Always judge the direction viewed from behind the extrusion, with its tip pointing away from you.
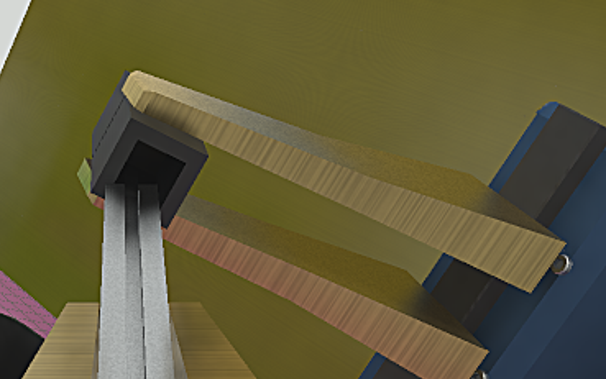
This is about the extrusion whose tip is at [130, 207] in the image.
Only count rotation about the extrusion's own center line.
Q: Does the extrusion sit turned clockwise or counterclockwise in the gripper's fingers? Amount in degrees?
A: Clockwise, 1 degree
